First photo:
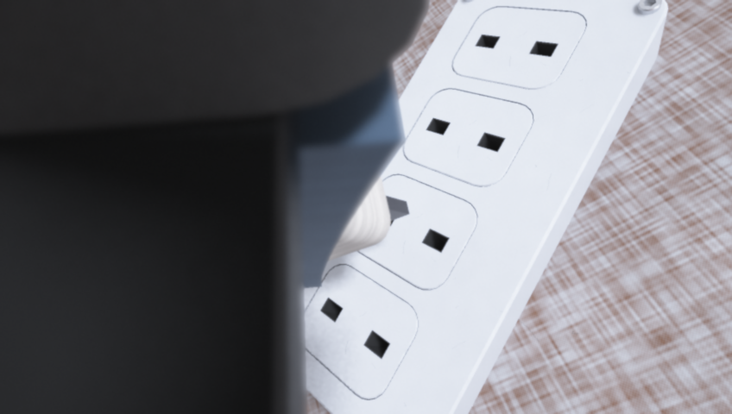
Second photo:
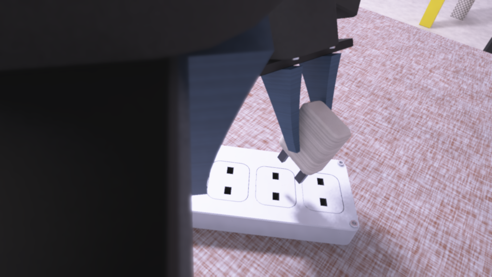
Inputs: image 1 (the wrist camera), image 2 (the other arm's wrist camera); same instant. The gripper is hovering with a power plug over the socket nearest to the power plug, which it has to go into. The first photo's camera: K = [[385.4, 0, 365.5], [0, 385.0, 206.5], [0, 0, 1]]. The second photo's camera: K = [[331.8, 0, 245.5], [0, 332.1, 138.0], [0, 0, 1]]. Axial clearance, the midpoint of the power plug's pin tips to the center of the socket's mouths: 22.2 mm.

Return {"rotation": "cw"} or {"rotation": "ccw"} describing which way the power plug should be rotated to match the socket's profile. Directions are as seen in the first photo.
{"rotation": "cw"}
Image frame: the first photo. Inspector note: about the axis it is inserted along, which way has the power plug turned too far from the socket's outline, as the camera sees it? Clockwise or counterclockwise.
counterclockwise
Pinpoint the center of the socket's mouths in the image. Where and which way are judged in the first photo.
(409, 227)
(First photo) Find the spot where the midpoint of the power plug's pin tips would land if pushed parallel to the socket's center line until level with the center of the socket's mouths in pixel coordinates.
(398, 242)
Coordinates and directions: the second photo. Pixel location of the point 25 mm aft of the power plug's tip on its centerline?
(304, 149)
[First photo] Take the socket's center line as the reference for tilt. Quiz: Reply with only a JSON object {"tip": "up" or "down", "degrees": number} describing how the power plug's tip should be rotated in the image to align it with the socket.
{"tip": "down", "degrees": 12}
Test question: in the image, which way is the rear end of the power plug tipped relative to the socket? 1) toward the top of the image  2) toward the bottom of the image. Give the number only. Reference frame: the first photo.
2
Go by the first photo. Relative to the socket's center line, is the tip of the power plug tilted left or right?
right
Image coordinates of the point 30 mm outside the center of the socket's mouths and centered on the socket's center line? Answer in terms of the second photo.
(282, 161)
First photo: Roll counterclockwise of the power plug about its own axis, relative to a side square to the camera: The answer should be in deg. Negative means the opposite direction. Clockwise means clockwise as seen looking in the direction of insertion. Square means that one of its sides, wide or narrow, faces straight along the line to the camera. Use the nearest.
+25
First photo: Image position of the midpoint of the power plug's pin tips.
(370, 222)
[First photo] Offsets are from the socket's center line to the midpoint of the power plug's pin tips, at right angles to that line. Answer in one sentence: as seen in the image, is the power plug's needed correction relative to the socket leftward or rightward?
Its needed correction is rightward.
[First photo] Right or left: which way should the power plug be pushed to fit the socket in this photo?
It should be pushed to the right.
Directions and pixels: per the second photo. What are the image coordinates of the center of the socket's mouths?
(275, 185)
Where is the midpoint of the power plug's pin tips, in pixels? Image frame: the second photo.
(289, 170)
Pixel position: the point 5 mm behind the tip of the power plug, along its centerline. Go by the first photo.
(360, 221)
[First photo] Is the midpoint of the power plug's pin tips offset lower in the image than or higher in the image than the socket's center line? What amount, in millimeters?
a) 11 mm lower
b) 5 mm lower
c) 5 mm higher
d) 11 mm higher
b
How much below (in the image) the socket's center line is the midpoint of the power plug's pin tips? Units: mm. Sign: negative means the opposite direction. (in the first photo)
+5
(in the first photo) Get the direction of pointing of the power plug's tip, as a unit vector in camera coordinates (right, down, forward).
[0.58, 0.12, 0.81]
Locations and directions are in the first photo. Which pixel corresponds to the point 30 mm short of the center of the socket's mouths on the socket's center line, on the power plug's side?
(371, 195)
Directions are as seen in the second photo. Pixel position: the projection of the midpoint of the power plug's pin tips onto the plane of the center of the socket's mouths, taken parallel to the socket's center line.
(283, 187)
